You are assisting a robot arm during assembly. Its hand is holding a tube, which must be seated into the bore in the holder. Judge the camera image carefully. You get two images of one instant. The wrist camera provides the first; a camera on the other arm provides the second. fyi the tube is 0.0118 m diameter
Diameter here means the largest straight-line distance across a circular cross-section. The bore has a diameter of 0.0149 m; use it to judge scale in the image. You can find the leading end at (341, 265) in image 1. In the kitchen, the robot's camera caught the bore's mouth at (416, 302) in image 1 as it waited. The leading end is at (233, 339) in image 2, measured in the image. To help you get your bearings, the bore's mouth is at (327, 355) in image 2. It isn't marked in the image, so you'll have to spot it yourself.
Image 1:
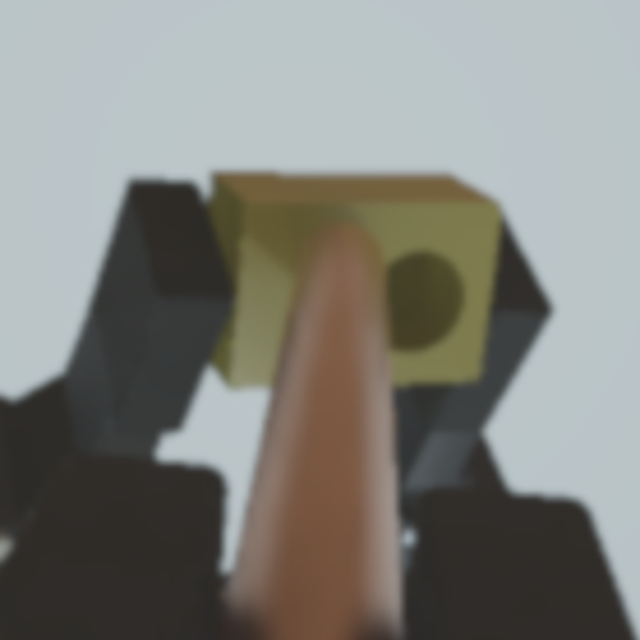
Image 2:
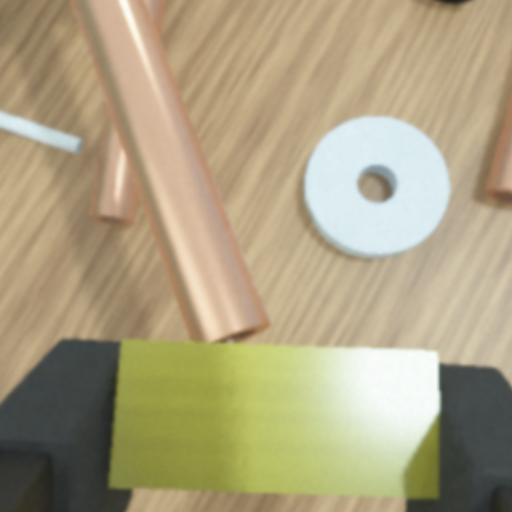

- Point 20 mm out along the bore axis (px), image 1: (481, 354)
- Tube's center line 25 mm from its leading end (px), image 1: (337, 315)
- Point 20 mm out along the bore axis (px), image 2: (328, 214)
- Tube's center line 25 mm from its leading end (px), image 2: (177, 188)
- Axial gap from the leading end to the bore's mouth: 2.4 mm
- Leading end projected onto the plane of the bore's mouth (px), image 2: (232, 356)
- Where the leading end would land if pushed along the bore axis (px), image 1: (335, 260)
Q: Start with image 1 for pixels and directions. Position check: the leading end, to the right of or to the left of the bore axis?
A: Left
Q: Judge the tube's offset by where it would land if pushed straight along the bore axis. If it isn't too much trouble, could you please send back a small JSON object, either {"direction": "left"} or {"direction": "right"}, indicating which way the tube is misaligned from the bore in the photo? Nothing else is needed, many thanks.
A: {"direction": "left"}
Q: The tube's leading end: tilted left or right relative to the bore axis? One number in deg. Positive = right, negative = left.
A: 22
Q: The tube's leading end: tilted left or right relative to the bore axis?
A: Right
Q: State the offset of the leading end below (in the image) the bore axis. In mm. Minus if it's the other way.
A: -7.5
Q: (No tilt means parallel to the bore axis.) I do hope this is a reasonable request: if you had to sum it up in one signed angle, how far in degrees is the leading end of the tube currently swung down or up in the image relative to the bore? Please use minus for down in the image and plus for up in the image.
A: -5°
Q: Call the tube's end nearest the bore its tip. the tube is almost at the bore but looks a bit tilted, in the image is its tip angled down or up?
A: its tip is angled down.
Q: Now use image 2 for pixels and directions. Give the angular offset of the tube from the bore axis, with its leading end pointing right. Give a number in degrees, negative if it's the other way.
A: 23
